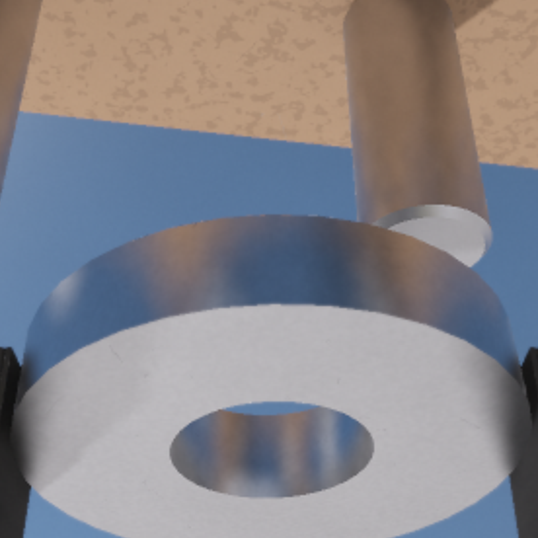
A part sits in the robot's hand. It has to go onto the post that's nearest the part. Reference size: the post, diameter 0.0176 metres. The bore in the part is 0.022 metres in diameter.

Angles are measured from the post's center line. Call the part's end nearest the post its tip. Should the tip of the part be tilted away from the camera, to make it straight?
No
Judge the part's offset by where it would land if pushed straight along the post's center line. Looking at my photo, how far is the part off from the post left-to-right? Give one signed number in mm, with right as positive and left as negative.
-20.1 mm
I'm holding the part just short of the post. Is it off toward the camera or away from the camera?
It's off toward the camera.
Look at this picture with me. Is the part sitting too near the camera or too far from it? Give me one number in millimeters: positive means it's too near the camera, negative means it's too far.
+7.5 mm
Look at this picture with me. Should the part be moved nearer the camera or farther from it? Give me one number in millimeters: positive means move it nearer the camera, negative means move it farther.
-7.5 mm
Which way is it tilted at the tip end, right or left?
left
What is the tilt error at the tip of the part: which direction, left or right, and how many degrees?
Left, 1.7°
